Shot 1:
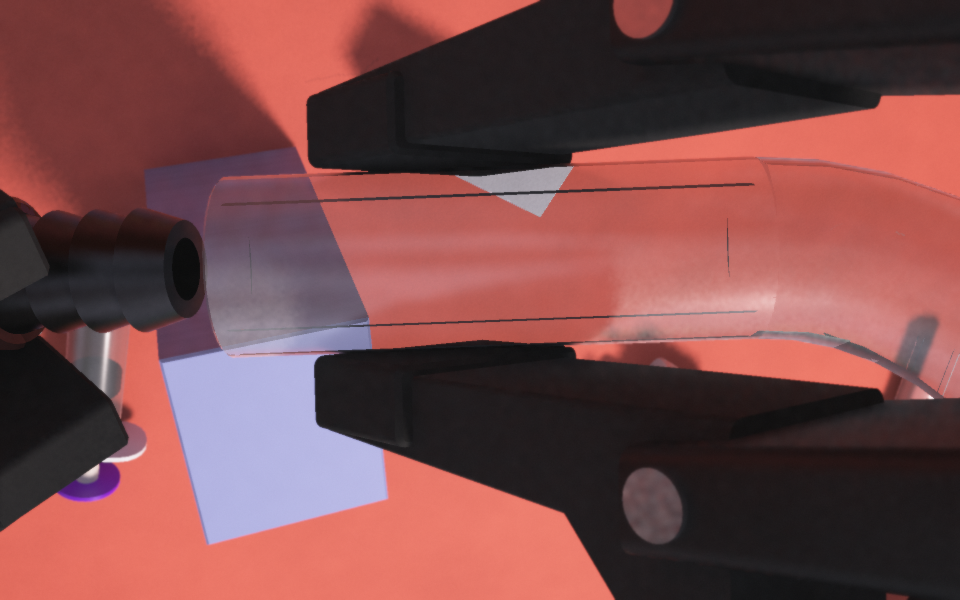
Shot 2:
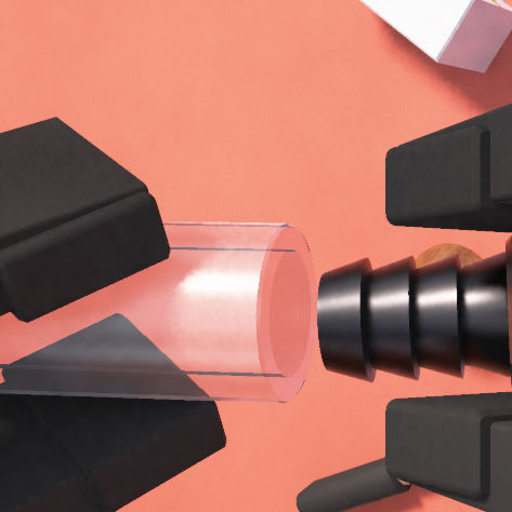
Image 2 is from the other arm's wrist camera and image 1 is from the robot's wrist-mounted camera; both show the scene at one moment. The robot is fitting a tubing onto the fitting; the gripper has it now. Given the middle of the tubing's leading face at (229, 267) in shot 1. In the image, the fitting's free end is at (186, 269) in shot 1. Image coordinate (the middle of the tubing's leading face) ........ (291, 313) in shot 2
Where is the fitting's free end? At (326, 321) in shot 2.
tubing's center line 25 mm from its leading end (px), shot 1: (480, 258)
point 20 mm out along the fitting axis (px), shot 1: (385, 264)
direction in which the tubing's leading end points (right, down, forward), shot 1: [-1.00, 0.04, 0.01]
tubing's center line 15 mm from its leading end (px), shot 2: (147, 309)
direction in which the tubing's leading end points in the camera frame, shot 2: [0.99, 0.02, -0.10]
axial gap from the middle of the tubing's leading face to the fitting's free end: 4 mm
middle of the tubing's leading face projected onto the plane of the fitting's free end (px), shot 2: (328, 311)
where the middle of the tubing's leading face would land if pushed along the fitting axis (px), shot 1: (193, 268)
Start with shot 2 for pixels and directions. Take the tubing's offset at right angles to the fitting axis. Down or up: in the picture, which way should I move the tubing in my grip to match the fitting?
down
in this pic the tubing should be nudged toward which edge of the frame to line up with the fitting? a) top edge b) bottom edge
b
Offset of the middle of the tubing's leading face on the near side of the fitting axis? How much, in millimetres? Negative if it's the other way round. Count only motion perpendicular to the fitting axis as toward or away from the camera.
-1
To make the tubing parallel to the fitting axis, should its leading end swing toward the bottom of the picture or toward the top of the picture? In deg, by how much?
4° up
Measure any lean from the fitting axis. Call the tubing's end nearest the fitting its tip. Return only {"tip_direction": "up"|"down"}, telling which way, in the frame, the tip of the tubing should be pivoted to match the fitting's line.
{"tip_direction": "up"}
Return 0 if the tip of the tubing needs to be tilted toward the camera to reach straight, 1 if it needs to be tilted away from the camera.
1
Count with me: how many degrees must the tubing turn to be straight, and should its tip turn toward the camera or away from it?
6 degrees, away from the camera.
